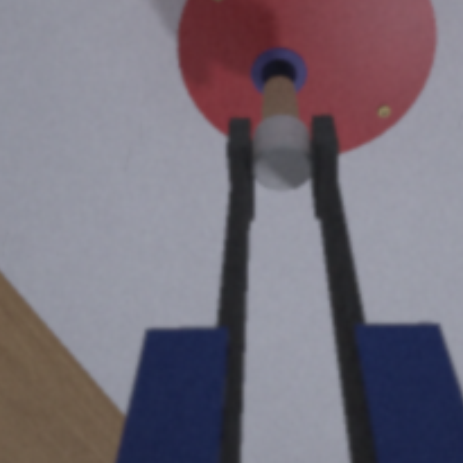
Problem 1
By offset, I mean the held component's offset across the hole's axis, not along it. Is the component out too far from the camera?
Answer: Yes
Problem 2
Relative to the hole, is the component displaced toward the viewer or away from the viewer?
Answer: Away from the viewer
